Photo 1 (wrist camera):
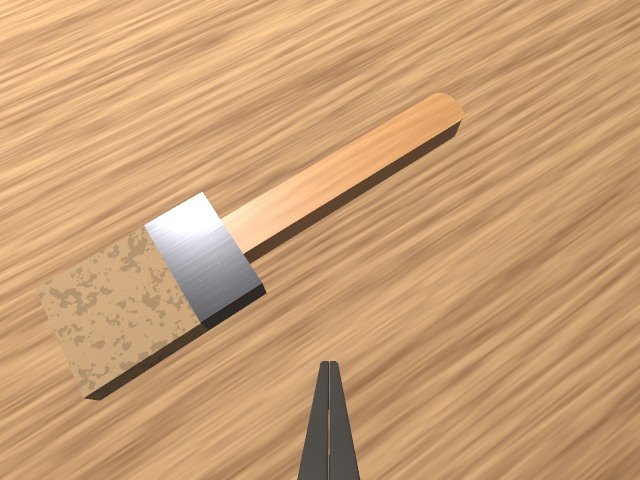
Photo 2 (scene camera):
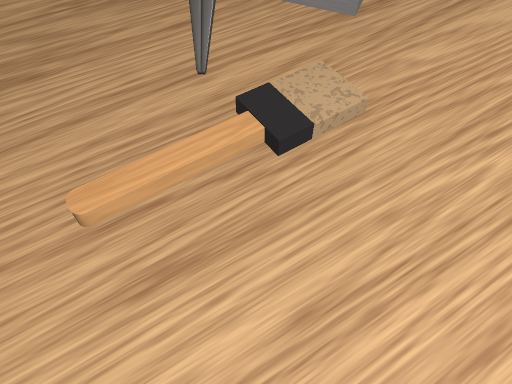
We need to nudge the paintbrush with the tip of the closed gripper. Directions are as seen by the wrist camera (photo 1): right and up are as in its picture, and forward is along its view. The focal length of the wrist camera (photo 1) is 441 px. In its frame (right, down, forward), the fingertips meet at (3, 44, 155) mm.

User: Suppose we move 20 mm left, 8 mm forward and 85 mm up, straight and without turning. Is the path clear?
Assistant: Yes

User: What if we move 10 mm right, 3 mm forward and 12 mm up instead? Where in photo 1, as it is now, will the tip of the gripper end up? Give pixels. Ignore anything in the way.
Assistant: (356, 330)

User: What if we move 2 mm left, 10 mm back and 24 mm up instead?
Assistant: (325, 301)

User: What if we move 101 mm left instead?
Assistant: (42, 365)
